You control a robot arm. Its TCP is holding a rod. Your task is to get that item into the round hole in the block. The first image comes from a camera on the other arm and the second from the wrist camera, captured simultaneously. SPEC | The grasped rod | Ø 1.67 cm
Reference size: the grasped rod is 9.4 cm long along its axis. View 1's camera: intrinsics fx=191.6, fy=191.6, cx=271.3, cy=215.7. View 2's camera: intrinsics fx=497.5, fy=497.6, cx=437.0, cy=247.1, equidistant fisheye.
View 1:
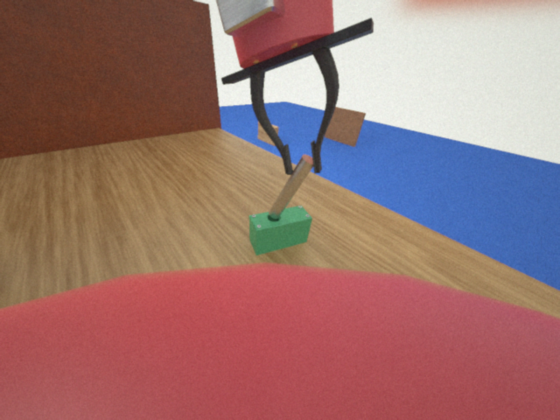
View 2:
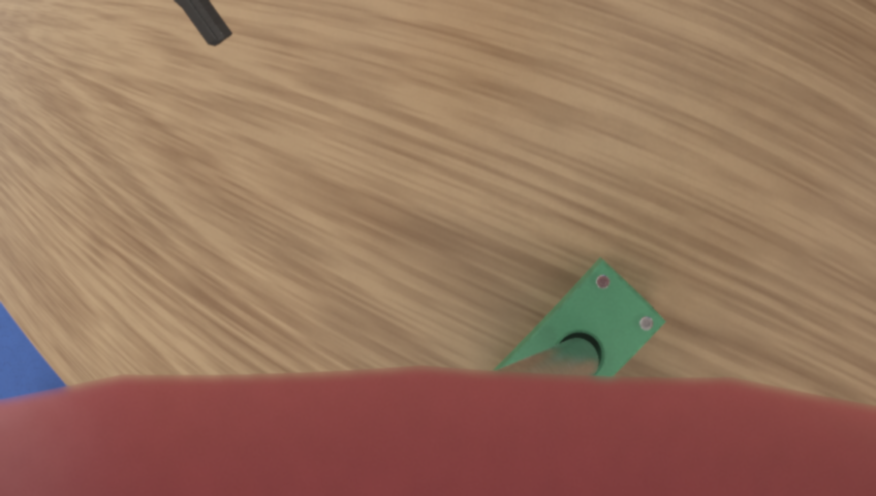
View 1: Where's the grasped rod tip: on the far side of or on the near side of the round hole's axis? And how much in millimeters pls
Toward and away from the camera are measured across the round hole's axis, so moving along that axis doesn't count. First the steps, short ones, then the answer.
View 1: tip at (274, 214), round hole at (273, 217)
View 2: tip at (577, 360), round hole at (578, 355)
Let g be the gap along the axis, d the offset away from view 1's camera, and s the offset to the right in view 1
s ≈ 0.3 mm
In view 1 it looks 4.5 mm out along the axis: 0.78 g + 0.63 d = 4.5
In view 2 it looks 1.6 mm out along the axis: 0.22 g + 0.85 d + 0.47 s = 1.6
Solving: g = 5.5 mm, d = 0.3 mm
=> 0.3 mm to the far side
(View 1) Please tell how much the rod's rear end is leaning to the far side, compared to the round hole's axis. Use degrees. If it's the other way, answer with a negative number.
-8
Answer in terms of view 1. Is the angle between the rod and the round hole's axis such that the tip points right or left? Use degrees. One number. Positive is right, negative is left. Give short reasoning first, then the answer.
Tip at (274, 214)
50 mm back along its center line: (290, 188)
If it were straight, that would be at (276, 182)
The difference has a component of 13.9 px right
At about 0.81 px/mm, that's 13.9 / 0.81 = 17.2 mm
Its rear end leans asin(17.2 / 50) = 20° that way, so its tip points left
=> -20
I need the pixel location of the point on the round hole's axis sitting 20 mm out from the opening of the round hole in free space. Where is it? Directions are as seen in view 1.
(274, 205)
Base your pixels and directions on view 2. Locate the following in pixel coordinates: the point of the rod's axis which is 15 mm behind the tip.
(560, 369)
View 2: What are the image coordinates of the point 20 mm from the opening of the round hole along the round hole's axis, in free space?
(576, 368)
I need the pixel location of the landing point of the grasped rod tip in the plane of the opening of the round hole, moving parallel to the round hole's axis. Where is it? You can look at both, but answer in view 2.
(578, 356)
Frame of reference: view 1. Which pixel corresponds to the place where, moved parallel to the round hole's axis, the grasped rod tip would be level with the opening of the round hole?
(274, 217)
